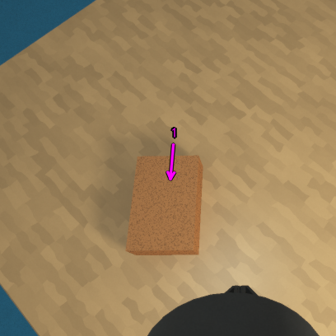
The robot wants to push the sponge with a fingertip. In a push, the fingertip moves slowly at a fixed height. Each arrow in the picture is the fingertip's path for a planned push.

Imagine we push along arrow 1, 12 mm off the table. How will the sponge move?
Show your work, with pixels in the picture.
The push goes from (173, 144) to (170, 178).
In the picture, it goes mostly down.
The center of mass is at (167, 204).
The push's line passes through the center of mass.
Pushing down, through the center of mass, slides it with almost no turn.
Answer: It slides along with almost no turn.
